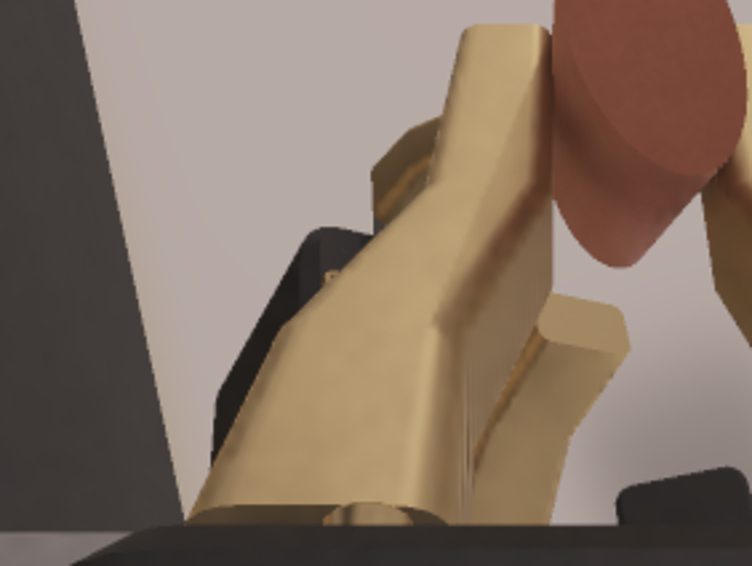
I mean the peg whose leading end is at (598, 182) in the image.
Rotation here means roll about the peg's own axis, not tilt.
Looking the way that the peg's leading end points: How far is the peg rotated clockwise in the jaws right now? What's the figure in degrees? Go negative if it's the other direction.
-20
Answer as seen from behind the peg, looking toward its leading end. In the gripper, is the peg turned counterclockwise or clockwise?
Counterclockwise
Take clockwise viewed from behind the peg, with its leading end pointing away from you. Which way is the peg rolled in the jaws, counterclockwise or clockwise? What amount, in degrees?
Counterclockwise, 20°
